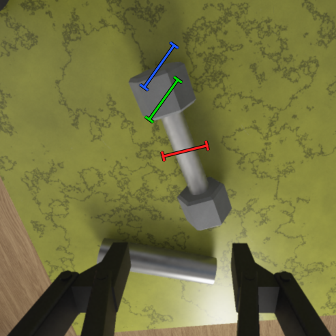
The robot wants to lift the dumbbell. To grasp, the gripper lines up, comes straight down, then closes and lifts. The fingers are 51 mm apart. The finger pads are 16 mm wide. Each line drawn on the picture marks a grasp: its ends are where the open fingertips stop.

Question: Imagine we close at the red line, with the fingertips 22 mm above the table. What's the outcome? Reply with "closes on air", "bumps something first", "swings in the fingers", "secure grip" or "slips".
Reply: secure grip
